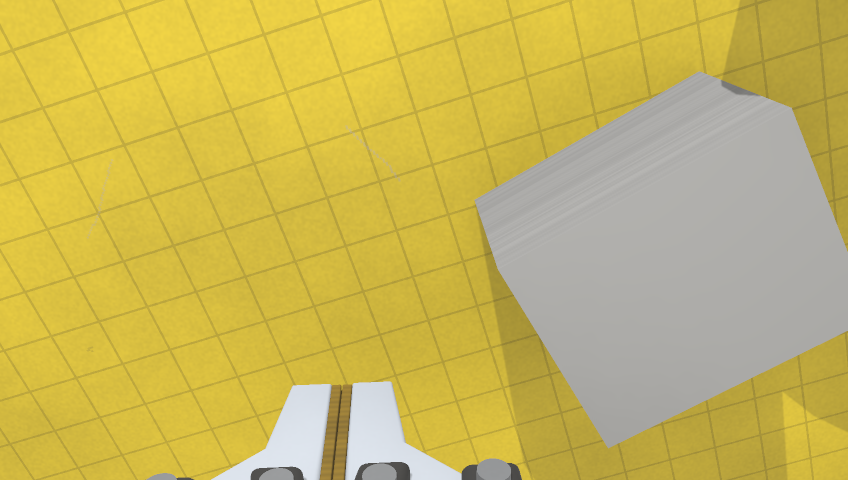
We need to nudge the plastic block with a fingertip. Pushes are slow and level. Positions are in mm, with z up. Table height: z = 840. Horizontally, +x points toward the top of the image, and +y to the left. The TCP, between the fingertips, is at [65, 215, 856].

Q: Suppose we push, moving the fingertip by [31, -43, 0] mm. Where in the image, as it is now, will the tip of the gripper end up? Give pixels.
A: [608, 256]

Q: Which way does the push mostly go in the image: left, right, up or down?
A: right

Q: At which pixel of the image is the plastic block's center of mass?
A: [655, 253]

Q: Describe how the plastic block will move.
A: It slides, and turns clockwise by about 15° (seen from above).
